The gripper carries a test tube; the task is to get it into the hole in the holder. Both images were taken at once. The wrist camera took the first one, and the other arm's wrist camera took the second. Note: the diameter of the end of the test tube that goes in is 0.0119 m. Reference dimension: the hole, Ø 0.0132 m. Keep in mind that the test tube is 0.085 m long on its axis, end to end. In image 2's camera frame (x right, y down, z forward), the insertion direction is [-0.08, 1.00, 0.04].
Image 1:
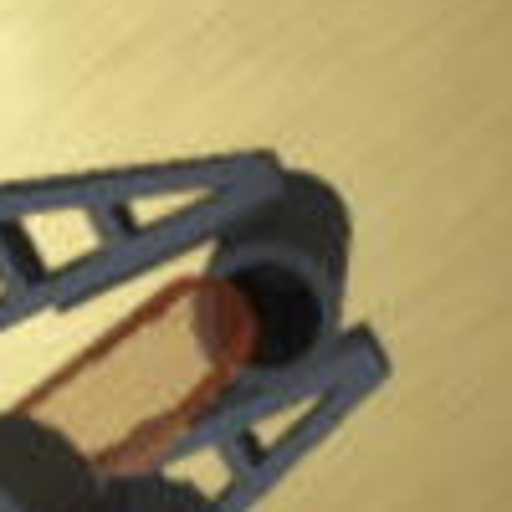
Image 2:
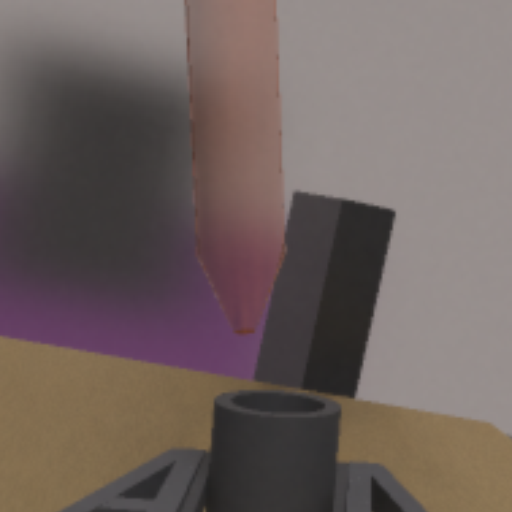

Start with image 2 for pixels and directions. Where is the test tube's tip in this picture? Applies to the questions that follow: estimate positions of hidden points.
(244, 331)

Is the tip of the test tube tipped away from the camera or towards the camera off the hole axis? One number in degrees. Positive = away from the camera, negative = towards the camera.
5

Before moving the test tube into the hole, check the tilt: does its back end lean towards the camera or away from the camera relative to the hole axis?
Towards

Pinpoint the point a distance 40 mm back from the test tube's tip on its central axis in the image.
(232, 33)

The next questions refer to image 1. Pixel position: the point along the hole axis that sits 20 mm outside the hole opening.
(252, 367)

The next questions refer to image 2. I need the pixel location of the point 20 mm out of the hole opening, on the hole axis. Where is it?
(289, 259)

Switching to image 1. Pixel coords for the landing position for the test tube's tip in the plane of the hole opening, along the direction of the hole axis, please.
(229, 285)

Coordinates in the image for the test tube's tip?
(221, 307)

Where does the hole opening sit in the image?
(265, 316)

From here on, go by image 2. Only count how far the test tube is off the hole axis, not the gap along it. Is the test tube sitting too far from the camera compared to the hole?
No

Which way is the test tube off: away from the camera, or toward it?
toward

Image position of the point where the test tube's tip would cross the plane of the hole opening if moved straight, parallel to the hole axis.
(239, 402)

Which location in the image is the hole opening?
(278, 402)
